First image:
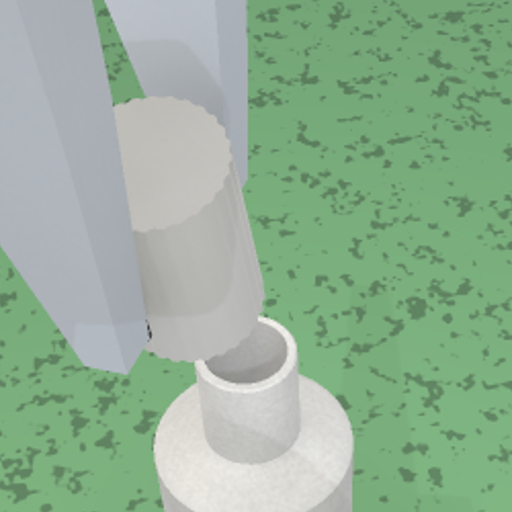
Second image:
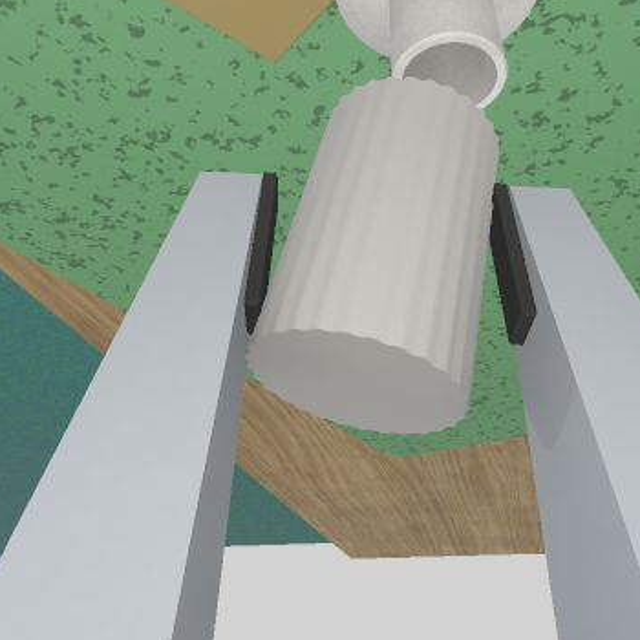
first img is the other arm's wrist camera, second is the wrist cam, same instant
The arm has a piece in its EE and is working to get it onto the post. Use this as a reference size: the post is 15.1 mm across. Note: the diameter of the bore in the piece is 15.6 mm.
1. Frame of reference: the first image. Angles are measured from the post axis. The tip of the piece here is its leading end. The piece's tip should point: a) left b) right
a
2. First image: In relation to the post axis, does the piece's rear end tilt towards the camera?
Yes
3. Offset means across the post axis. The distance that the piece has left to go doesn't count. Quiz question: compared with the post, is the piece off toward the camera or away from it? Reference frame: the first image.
Toward it
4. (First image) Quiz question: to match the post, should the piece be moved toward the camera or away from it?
Away from it
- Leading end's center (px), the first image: (193, 300)
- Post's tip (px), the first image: (245, 351)
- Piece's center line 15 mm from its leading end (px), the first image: (172, 234)
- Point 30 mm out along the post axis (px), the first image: (231, 193)
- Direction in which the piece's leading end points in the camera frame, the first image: [0.08, 0.42, 0.90]
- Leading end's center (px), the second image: (411, 143)
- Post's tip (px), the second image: (449, 79)
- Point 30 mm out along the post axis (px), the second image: (473, 277)
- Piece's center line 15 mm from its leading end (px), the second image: (386, 252)
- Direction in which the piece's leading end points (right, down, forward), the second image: [0.23, -0.75, 0.63]
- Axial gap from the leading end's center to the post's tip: 1.53 cm
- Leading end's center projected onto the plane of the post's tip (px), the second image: (406, 54)
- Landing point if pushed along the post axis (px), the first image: (203, 374)
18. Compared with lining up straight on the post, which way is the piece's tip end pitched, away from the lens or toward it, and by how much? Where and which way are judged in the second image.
Away from the lens, 3°
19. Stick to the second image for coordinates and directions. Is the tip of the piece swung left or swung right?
It's swung right.
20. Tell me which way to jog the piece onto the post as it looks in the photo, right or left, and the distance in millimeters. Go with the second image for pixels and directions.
Right, 5.2 millimeters
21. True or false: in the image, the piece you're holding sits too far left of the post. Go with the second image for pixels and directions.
True
